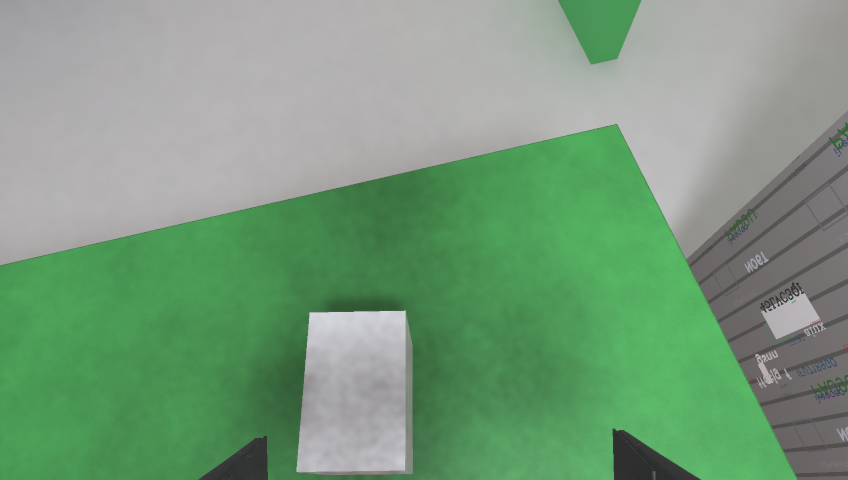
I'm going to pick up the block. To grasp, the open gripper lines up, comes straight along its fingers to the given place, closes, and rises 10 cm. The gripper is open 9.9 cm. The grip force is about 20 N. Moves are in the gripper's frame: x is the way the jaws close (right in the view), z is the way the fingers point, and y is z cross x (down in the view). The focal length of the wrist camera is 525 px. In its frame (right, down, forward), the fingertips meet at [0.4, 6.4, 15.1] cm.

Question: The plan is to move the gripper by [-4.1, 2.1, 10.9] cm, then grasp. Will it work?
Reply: Yes

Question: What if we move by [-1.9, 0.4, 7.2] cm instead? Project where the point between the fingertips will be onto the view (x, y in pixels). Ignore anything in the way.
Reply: [393, 401]

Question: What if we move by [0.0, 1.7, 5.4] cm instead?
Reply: [439, 446]

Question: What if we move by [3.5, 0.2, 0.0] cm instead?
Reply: [562, 467]
